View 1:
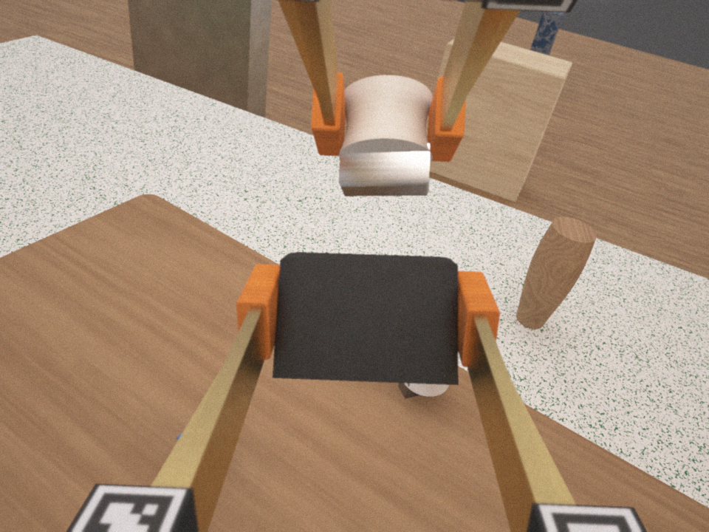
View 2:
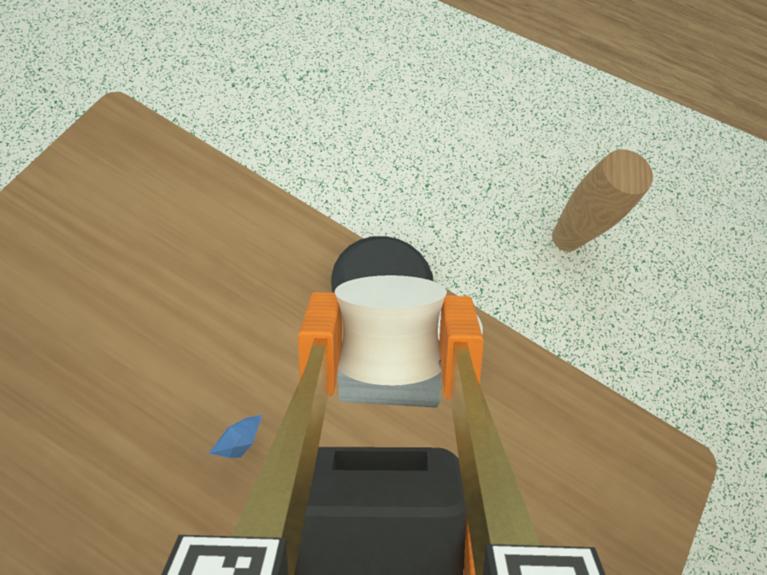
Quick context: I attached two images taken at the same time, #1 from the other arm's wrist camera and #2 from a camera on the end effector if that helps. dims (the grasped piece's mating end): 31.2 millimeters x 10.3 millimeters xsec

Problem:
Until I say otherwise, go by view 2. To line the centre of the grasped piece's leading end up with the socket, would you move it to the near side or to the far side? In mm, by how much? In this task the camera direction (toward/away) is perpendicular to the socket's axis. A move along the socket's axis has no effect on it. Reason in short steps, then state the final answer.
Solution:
View 2: leading end at (390, 397), socket at (380, 460)
View 1: leading end at (384, 191), socket at (371, 269)
Let g be the gap along the axis, d the offset away from view 2's camera, and s the offset to the right in view 2
s ≈ 3.5 mm
In view 2 it looks 19.1 mm out along the axis: 0.82 g + 0.57 d - 0.01 s = 19.1
In view 1 it looks 27.6 mm out along the axis: 0.98 g - 0.2 d - 0.01 s = 27.6
Solving: g = 27.1 mm, d = -5.4 mm
Final answer: Far side, 5.4 mm
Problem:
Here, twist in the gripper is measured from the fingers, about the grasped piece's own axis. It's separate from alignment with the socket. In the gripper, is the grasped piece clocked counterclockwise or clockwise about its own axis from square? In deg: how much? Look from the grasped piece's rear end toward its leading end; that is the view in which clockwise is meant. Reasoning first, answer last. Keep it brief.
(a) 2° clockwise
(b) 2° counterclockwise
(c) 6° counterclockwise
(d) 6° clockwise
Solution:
Across its leading end, its midline runs from (344, 394) to (437, 400)
Square in the fingers, that would run from (343, 397) to (437, 397)
So it's rolled about 6° clockwise
Final answer: d
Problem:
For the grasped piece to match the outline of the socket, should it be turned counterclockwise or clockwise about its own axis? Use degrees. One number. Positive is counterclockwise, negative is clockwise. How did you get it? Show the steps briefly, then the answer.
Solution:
Across its leading end, its midline runs from (344, 394) to (437, 400)
Matched to the socket, that would run from (343, 397) to (437, 397)
So it's rolled about 6° clockwise
Final answer: 6
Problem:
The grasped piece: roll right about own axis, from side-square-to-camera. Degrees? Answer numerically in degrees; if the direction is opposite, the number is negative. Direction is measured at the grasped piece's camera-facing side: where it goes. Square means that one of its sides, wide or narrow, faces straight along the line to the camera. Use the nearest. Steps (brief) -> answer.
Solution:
Across its leading end, its midline runs from (344, 394) to (437, 400)
Square to the camera, that would run from (343, 397) to (437, 397)
So it's rolled about 7° left
Final answer: -7
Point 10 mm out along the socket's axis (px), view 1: (372, 241)
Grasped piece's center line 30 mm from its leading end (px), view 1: (386, 113)
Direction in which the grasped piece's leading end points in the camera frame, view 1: [-0.04, 0.97, -0.22]
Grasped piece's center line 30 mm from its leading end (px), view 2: (390, 307)
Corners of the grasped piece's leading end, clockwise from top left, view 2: (347, 387), (438, 393), (436, 407), (341, 401)
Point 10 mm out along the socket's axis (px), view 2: (380, 434)
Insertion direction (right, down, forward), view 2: [0.01, 0.95, 0.31]
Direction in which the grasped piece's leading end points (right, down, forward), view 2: [0.00, 0.96, 0.29]
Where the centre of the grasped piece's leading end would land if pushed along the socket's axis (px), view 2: (390, 470)
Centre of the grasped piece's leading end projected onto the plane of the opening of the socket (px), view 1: (382, 266)
